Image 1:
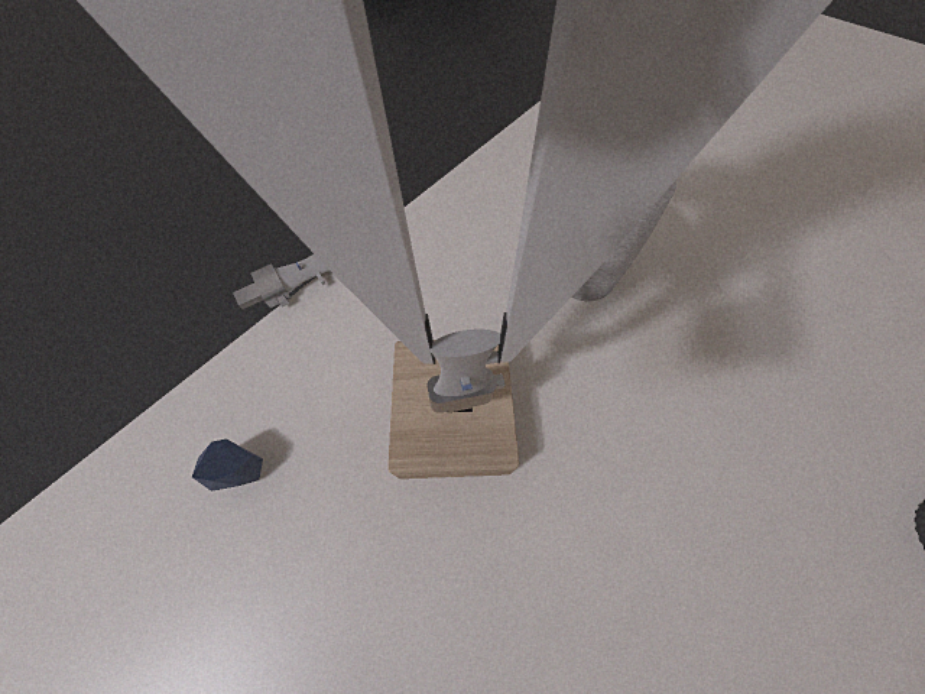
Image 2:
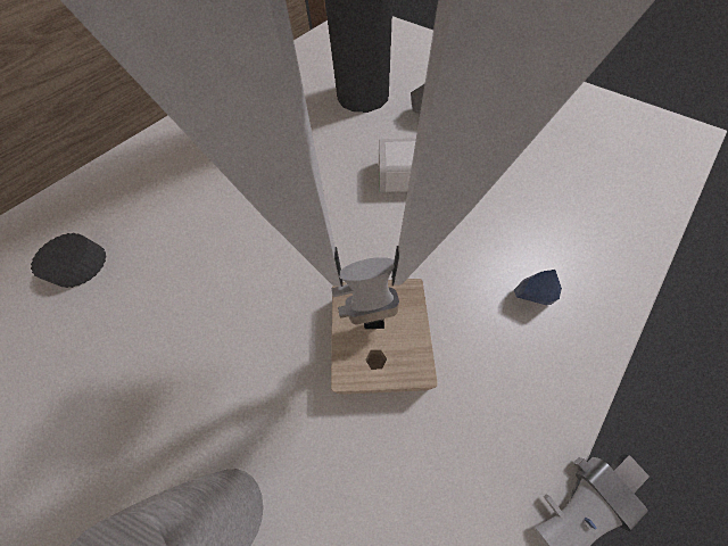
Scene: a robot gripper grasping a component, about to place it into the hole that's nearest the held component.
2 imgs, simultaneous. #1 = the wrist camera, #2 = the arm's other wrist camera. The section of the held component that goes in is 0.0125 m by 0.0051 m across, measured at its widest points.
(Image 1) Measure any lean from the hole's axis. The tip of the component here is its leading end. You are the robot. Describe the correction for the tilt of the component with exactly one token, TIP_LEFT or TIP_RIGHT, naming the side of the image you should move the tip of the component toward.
TIP_RIGHT
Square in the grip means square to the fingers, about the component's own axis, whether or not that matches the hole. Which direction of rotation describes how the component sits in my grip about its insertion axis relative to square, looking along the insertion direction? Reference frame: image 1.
Counterclockwise
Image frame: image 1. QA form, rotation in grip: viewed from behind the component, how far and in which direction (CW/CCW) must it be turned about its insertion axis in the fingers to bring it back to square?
11° CW
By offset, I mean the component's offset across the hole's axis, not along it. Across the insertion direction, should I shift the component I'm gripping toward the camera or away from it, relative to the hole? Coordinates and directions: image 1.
I should shift it away from the camera.
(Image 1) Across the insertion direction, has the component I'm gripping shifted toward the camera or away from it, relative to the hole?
It has shifted toward the camera.
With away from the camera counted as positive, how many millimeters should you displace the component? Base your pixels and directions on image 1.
2 mm
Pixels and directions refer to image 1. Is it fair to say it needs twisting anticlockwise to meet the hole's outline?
No
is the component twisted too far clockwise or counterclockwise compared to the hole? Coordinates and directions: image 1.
counterclockwise
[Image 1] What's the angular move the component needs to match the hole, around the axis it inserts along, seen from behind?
10 degrees clockwise
